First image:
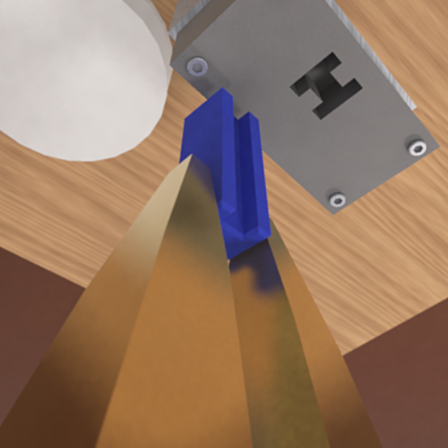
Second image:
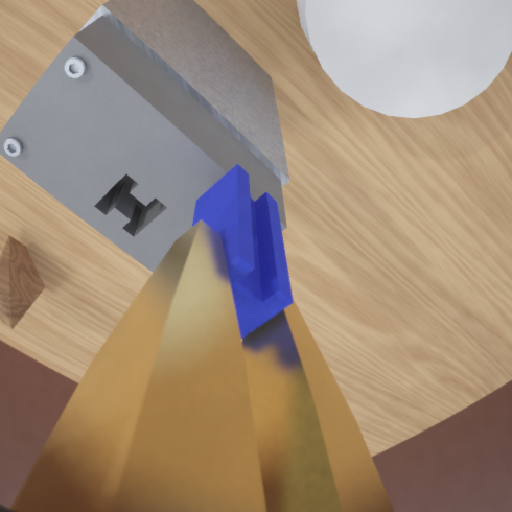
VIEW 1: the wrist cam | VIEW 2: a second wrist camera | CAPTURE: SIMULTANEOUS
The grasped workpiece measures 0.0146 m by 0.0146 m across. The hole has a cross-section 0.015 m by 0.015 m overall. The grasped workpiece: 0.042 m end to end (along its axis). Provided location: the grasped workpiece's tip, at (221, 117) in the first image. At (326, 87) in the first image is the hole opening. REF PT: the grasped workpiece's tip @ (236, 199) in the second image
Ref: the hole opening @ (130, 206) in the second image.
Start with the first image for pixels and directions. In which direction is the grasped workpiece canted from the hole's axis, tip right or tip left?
right
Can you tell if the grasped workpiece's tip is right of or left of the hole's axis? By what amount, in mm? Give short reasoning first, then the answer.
Tip at (221, 117), hole at (326, 87)
Gap along the axis ≈ 5.8 mm
Pushed straight in, it lands at (221, 107)
Its miss has a component of 106.6 px left
Scale that way ≈ 3.5 px/mm
Offset = 106.6 / 3.5 = 30.5 mm
=> 30.5 mm left
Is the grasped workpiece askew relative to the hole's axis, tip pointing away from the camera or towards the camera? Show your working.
If it were straight, the grasped workpiece would be seen about 29° from end-on
It's seen about 35° from end-on
Its tail end leans 35 - 29 = 6° away from the camera, so its tip points towards the camera
=> towards
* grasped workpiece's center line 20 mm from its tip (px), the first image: (221, 165)
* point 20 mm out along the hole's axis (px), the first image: (343, 122)
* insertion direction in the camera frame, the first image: [-0.02, -0.56, 0.83]
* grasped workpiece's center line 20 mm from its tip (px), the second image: (236, 240)
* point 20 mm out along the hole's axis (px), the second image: (114, 252)
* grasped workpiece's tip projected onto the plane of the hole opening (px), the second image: (236, 187)
